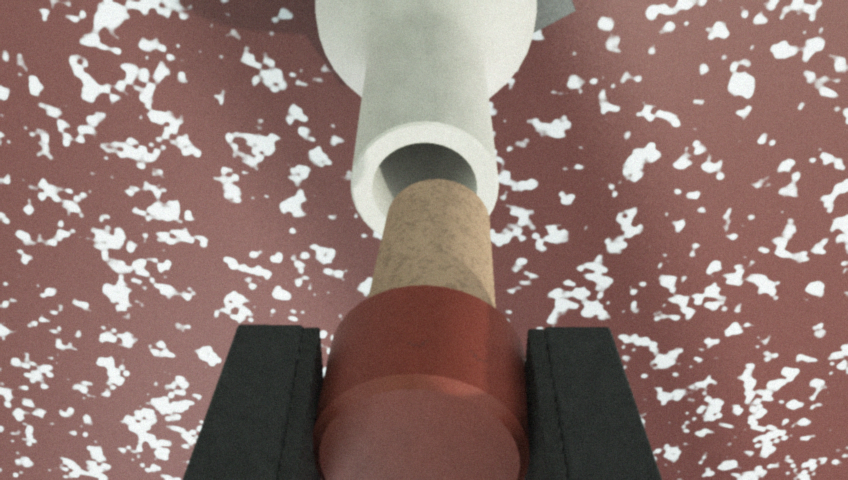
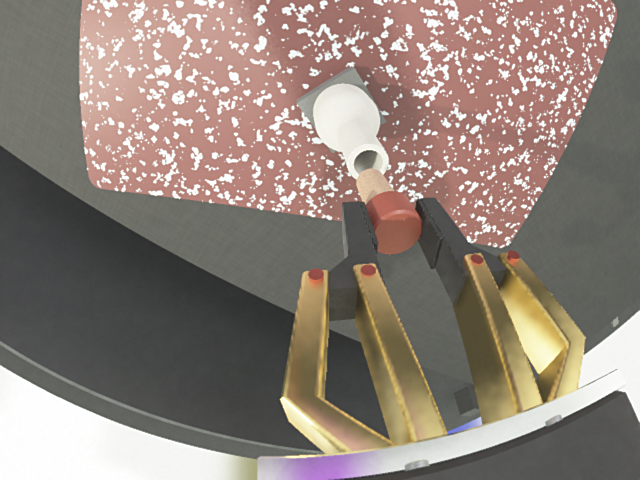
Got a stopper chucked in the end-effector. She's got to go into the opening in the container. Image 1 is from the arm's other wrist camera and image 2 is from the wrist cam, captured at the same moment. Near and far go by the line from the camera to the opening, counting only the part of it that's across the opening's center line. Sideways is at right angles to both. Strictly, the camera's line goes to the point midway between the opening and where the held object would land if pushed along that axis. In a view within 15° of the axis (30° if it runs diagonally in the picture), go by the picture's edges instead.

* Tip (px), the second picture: [370, 181]
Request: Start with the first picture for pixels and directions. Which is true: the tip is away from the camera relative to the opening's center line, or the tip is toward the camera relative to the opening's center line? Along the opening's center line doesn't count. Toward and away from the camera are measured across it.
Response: Toward
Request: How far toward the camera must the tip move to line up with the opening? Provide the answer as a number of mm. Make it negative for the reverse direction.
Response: -3.0
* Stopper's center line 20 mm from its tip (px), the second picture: [381, 202]
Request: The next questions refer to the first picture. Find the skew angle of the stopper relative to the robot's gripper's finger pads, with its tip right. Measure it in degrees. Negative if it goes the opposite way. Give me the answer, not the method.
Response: +3
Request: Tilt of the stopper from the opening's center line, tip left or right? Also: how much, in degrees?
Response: 3° right
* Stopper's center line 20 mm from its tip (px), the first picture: [430, 315]
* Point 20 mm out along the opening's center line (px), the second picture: [376, 181]
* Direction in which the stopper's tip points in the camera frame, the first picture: [0.06, -0.57, 0.82]
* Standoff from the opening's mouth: 14.0 mm
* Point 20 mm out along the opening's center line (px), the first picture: [424, 267]
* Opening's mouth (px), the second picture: [368, 163]
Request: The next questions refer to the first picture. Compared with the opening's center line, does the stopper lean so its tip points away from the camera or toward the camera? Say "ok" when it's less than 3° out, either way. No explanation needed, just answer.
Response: ok
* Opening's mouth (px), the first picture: [424, 188]
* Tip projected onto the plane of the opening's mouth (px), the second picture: [364, 168]
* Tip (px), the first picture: [438, 223]
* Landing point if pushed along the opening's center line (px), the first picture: [437, 171]
